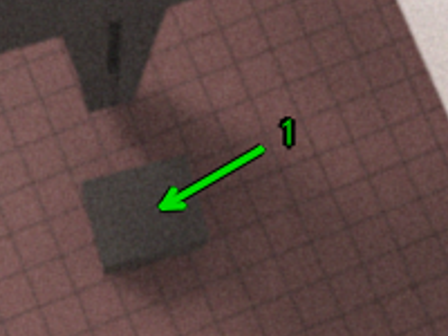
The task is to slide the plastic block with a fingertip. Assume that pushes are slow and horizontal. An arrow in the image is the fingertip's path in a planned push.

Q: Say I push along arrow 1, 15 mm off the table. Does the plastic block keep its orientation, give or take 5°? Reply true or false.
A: true
